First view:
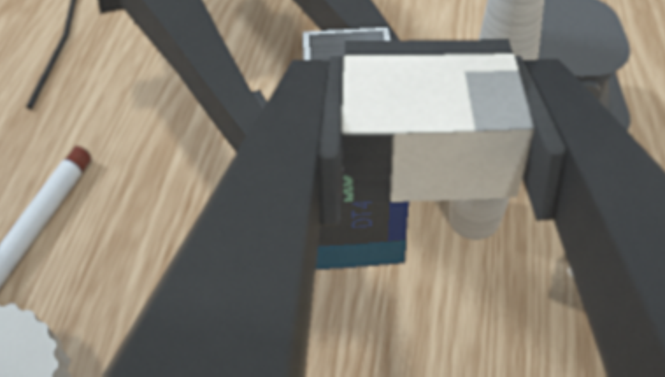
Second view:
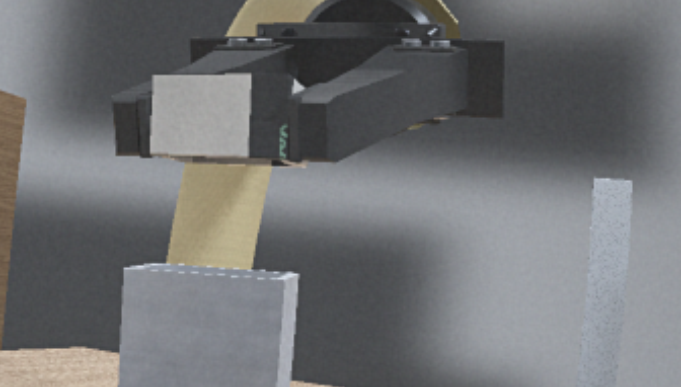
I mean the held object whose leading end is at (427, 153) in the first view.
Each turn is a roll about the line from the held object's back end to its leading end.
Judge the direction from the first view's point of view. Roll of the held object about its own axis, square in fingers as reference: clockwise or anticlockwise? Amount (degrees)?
1 deg anticlockwise

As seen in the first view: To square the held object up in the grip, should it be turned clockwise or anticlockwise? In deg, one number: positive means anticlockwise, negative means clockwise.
-1

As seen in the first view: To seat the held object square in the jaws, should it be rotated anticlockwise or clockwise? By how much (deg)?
1 deg clockwise
